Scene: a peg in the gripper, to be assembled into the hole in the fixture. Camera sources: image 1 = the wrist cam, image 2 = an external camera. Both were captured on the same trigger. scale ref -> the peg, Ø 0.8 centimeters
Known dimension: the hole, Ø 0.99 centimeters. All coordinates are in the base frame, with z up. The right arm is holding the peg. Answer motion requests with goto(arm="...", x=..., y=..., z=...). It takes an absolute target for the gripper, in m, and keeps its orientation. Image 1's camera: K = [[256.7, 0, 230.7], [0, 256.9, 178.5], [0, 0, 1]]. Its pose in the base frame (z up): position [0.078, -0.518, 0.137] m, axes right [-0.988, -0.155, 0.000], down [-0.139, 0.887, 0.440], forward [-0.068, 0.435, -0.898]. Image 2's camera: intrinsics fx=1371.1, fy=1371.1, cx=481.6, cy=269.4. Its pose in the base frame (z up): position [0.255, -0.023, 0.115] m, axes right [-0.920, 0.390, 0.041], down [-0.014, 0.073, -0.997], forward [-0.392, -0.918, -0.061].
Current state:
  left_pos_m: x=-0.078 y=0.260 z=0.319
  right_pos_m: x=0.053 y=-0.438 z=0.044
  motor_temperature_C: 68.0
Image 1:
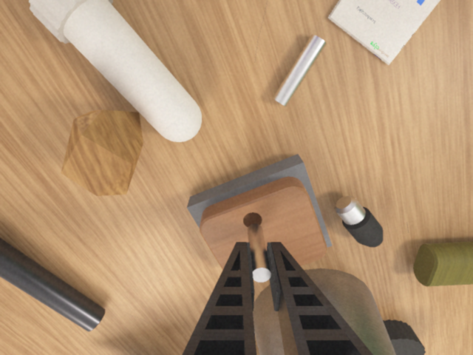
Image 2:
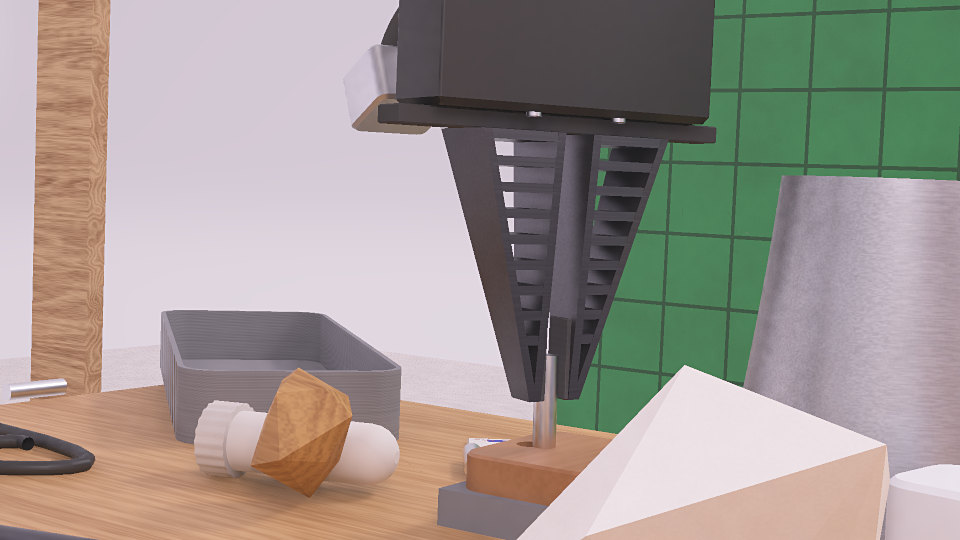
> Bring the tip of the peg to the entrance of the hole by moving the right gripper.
goto(arm="right", x=0.055, y=-0.444, z=0.044)
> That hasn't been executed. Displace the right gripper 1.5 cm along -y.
goto(arm="right", x=0.053, y=-0.453, z=0.044)
